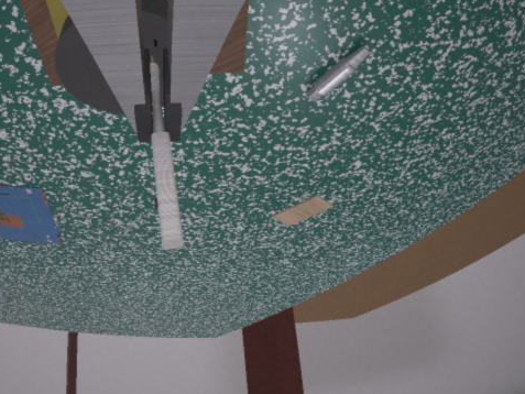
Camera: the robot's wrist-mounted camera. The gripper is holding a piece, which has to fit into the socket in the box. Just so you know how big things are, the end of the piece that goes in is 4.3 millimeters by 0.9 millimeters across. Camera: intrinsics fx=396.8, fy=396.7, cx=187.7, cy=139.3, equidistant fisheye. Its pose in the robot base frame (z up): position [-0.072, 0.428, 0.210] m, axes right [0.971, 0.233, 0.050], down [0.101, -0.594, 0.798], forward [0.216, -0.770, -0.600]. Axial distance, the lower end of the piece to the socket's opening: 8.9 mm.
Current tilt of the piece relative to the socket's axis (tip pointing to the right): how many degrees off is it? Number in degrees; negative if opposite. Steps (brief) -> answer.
Tip at (152, 58)
50 mm back along its center line: (161, 151)
If it were straight, that would be at (150, 153)
The difference has a component of 11.1 px to the right
At about 2.85 px/mm, that's 11.1 / 2.85 = 3.9 mm
Its tail end leans asin(3.9 / 50) = 4° that way, so its tip points to the left
Final answer: -4
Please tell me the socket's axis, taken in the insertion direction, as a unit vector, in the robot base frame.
[0.00, 0.00, -1.00]
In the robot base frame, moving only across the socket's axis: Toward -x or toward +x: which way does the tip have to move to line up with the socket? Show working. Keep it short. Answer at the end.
Move to the right ≈ 1.5 mm, along [0.99, 0.16, 0.00]
Move further from the camera ≈ -1.7 mm, along [0.16, -0.99, 0.00]
x: 1.5 × 0.99 + -1.7 × 0.16 = 1.2 mm
Final answer: +x
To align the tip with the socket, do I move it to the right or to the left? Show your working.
Tip at (152, 58), socket at (155, 43)
Gap along the axis ≈ 8.9 mm
Pushed straight in, it lands at (152, 45)
Its miss has a component of 3.3 px to the left
Scale that way ≈ 2.23 px/mm
Offset = 3.3 / 2.23 = 1.5 mm
Final answer: right
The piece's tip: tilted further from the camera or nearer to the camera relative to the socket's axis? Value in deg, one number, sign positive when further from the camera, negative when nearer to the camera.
1
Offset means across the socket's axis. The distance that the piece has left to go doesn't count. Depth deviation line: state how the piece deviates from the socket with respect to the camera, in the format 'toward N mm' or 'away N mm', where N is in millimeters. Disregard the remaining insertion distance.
away 1.7 mm
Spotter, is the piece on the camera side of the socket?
No
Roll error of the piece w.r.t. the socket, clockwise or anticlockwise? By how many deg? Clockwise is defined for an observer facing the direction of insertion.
Hard to tell from this view: somewhere between 34° clockwise and 2° anticlockwise. A closer look or another angle would help.
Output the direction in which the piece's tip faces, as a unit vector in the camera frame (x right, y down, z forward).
[-0.13, -0.78, 0.61]
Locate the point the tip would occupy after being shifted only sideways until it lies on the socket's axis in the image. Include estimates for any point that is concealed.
(155, 56)
